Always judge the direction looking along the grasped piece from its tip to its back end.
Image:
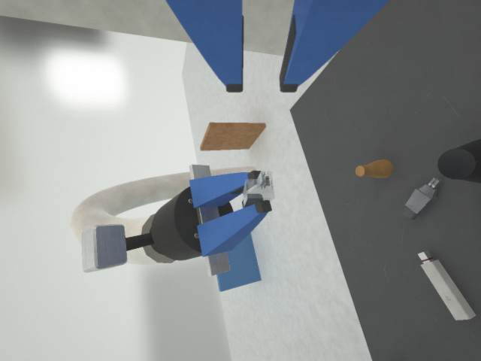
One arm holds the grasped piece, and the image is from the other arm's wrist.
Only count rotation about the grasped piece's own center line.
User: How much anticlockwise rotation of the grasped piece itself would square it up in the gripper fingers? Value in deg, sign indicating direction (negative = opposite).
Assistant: +9.6
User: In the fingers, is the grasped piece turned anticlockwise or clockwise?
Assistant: clockwise
